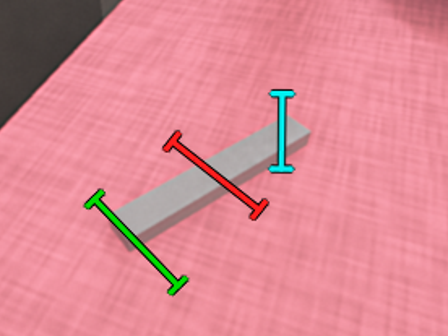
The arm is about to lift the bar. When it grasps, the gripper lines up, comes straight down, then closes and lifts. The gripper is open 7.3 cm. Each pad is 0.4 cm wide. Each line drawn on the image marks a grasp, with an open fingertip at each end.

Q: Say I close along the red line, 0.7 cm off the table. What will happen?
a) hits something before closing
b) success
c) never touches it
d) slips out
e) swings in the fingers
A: b
